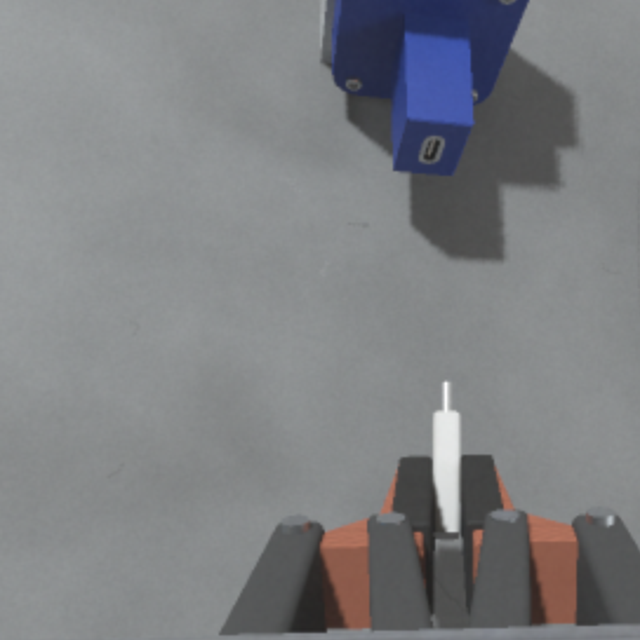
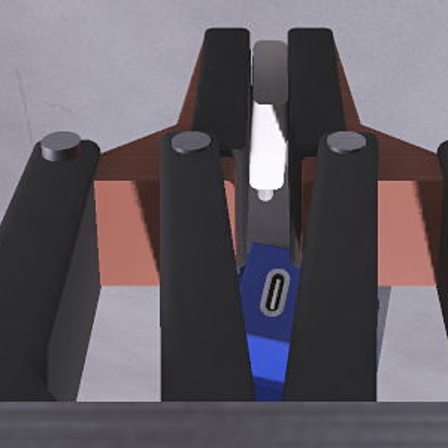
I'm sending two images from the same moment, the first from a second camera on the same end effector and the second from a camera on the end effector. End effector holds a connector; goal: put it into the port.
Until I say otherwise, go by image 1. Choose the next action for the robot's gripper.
Roll the connector 13 degrees clockwise, as seen from its rear end. Shift the connector 0.0014 m to the left and 0.0067 m further from the camera. Then push it straight in.
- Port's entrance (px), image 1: (431, 150)
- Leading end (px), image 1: (446, 386)
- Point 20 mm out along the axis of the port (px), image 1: (434, 228)
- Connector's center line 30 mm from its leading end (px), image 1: (446, 530)
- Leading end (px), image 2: (265, 178)
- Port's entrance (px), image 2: (275, 292)
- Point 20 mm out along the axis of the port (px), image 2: (274, 249)
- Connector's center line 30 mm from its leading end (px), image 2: (270, 76)
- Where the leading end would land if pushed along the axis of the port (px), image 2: (268, 323)
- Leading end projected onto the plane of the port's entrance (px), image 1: (437, 131)
